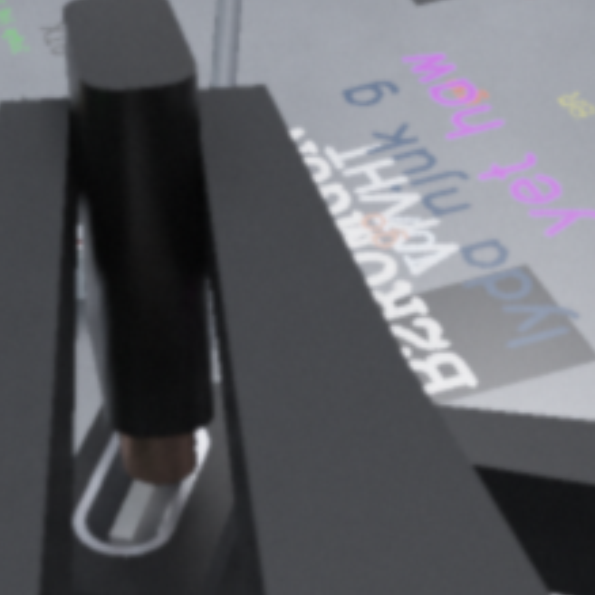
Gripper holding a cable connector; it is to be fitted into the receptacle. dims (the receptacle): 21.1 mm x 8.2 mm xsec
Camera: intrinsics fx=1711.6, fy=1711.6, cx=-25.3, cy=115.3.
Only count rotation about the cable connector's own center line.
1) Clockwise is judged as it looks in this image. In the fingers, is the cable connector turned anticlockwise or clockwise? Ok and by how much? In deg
Anticlockwise, 6°
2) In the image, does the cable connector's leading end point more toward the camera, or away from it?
Away
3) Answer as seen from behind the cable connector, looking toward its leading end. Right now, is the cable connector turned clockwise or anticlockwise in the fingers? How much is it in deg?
Anticlockwise, 6°
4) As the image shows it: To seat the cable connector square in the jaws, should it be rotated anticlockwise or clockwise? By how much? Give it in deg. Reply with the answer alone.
Clockwise, 6°
